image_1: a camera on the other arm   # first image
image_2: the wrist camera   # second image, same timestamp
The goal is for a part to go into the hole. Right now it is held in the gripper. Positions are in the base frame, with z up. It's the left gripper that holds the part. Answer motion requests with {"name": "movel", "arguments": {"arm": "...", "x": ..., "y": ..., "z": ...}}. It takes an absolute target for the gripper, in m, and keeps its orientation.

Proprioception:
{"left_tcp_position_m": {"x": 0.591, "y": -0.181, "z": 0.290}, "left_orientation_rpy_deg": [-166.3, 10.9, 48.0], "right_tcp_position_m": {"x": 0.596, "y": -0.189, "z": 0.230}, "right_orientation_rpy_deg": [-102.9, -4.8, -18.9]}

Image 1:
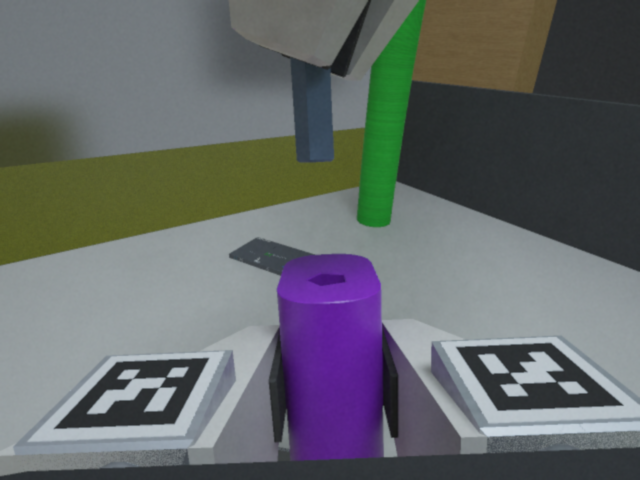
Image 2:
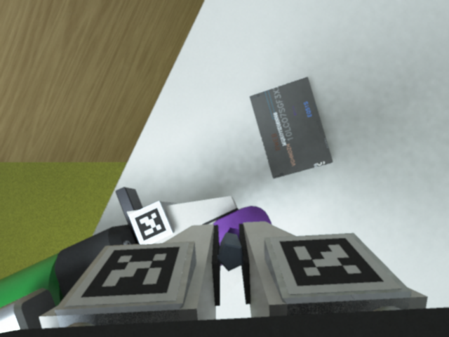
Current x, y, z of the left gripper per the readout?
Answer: {"x": 0.591, "y": -0.181, "z": 0.290}
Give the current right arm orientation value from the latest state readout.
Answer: [-102.9, -4.8, -18.9]
